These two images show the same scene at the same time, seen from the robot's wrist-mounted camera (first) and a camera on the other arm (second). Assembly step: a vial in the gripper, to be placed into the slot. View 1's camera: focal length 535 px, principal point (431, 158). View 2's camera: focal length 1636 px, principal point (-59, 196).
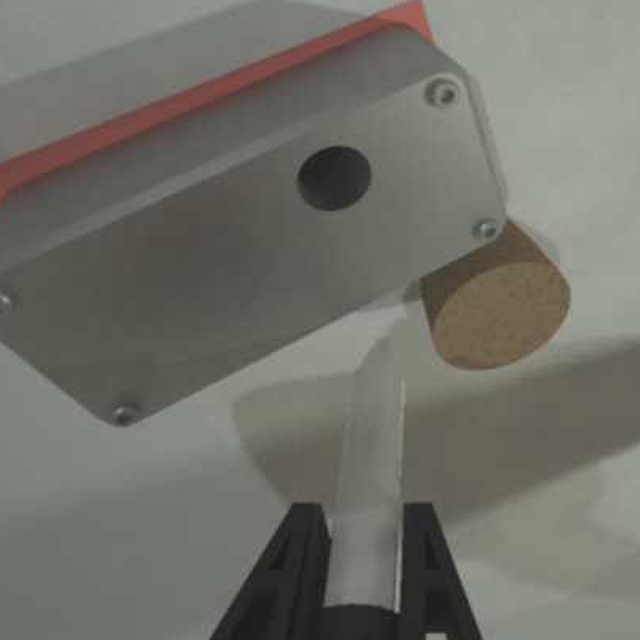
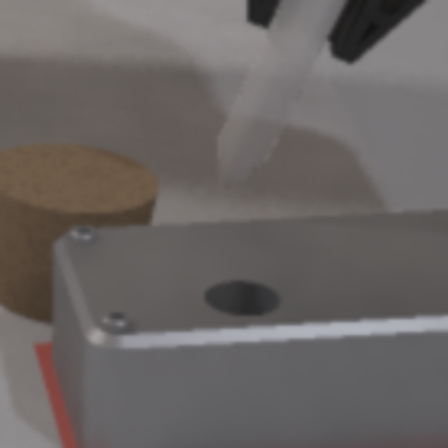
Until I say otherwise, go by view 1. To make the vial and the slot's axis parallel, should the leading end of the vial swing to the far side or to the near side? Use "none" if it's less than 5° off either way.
none
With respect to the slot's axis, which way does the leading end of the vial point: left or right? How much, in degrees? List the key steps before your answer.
Leading end at (381, 341)
30 mm back along its center line: (367, 503)
If it were straight, that would be at (433, 481)
The difference has a component of 70.6 px left
At about 6.51 px/mm, that's 70.6 / 6.51 = 10.8 mm
Its back end leans asin(10.8 / 30) = 21° that way, so its leading end points right
Answer: 21° right
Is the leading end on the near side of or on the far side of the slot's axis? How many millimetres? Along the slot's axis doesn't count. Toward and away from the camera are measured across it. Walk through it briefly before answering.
View 1: leading end at (381, 341), slot at (335, 179)
View 2: leading end at (224, 187), slot at (242, 298)
Let g be the gap along the axis, d the offset away from view 1's camera, and s the offset to the right in view 1
s ≈ -2.8 mm
In view 1 it looks 34.5 mm out along the axis: 0.54 g + 0.84 d + 0.02 s = 34.5
In view 2 it looks 21.0 mm out along the axis: 0.88 g + 0.46 d - 0.09 s = 21.0
Solving: g = 3.1 mm, d = 39.1 mm
Answer: 39.1 mm to the far side
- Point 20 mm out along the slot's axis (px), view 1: (364, 249)
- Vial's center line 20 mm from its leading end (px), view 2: (268, 95)
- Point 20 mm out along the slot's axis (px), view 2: (249, 192)
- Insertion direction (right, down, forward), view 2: [0.02, 0.91, 0.42]
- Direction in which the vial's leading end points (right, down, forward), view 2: [-0.35, 0.86, 0.37]
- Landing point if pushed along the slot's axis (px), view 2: (223, 203)
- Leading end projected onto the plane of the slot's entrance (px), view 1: (377, 330)
